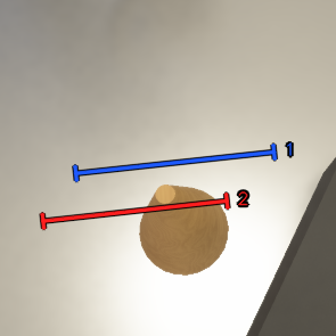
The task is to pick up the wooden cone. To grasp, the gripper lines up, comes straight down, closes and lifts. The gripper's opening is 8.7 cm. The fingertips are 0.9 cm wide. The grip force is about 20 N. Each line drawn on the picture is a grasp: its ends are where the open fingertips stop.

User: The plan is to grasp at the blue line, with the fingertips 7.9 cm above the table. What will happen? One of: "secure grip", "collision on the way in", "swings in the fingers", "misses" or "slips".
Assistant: misses
